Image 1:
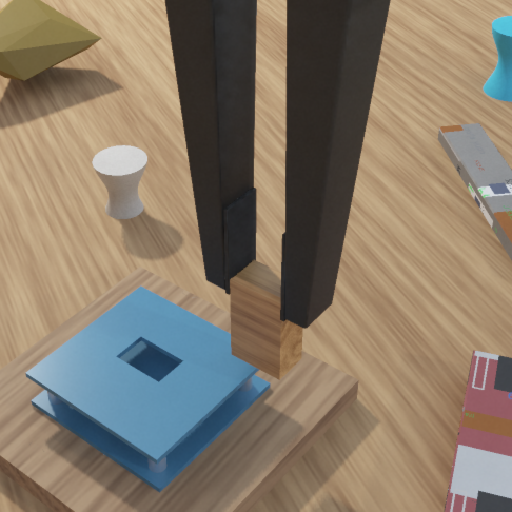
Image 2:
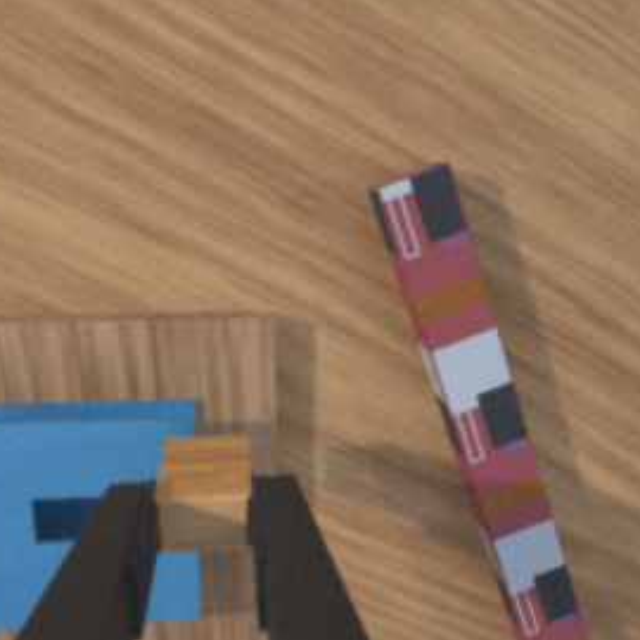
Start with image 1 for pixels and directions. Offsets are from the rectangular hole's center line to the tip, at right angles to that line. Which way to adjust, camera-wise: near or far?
Far.

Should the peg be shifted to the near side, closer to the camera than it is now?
No

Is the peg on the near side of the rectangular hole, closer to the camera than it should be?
Yes

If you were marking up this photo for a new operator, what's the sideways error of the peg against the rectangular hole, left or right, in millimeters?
Right, 33.2 mm

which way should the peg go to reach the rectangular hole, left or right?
left

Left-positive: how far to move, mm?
33.2 mm
